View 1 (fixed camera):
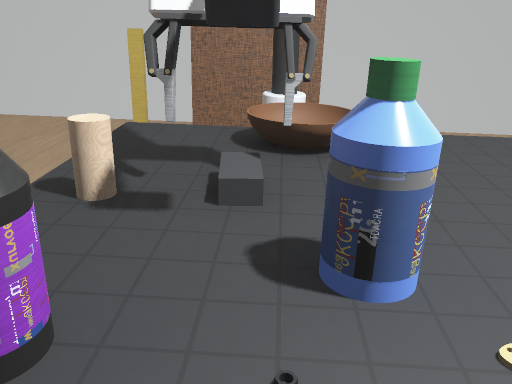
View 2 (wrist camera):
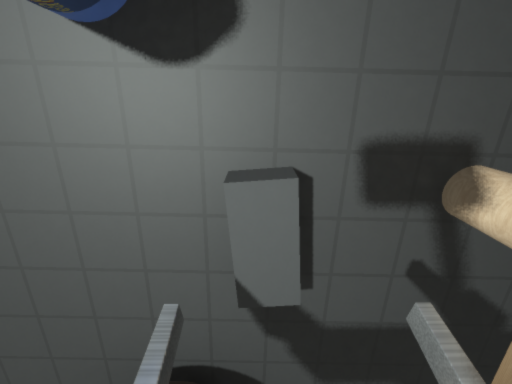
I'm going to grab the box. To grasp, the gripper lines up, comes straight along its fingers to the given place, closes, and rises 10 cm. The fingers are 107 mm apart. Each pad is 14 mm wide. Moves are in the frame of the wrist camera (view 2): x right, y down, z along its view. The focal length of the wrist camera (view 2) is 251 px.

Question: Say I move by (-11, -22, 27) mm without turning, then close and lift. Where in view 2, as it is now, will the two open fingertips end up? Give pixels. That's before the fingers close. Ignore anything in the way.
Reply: (176, 252) and (362, 251)

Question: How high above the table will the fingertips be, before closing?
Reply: 32 mm

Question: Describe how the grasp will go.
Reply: The fingers miss it, and close on air.

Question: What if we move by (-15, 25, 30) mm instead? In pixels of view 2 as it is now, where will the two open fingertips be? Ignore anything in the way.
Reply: (170, 330) and (352, 328)

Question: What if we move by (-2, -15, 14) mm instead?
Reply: (186, 271) and (390, 269)

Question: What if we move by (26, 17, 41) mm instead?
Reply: (242, 308) and (412, 307)

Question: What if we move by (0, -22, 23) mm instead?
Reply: (193, 253) and (385, 252)
